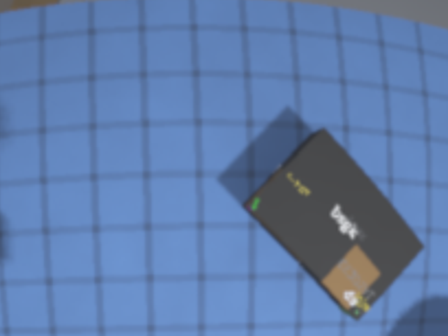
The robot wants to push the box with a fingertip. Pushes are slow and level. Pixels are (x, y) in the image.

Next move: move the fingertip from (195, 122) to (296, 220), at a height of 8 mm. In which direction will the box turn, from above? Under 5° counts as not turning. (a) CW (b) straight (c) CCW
c
